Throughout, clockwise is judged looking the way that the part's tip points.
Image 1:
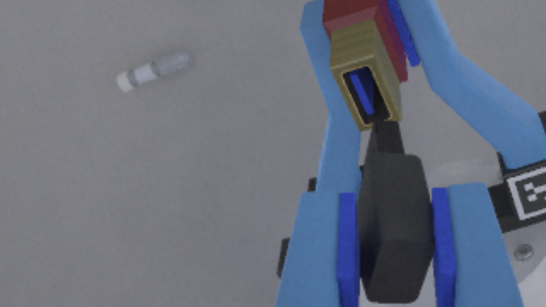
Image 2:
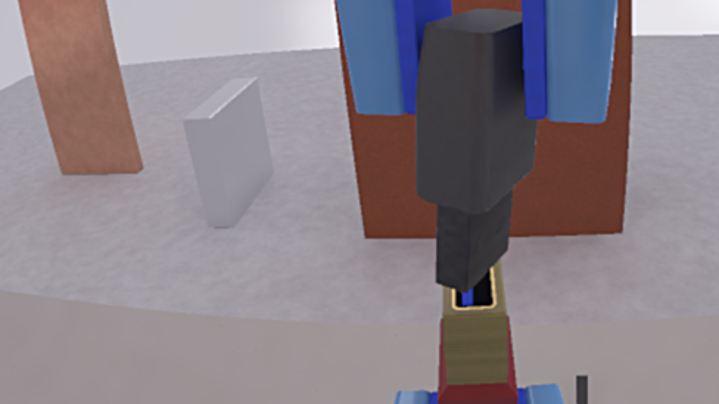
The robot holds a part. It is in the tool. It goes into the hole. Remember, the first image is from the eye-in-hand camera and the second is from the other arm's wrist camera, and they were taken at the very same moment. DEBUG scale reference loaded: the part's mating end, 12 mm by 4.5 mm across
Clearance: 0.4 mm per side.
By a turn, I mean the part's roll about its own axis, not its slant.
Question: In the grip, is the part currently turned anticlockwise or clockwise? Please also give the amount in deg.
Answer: 13° clockwise
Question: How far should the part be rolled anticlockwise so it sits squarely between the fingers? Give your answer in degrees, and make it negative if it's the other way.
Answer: 13
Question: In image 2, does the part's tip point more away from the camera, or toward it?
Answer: away
